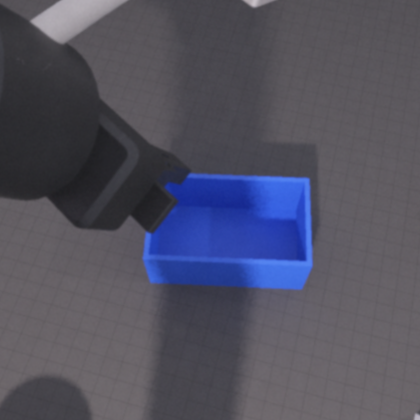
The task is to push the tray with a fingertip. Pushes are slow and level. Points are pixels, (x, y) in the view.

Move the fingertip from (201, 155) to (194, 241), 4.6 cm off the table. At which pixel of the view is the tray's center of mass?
(228, 234)

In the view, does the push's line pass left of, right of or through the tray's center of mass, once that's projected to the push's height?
Left of it

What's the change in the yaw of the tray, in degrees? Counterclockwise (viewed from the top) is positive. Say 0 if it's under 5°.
44
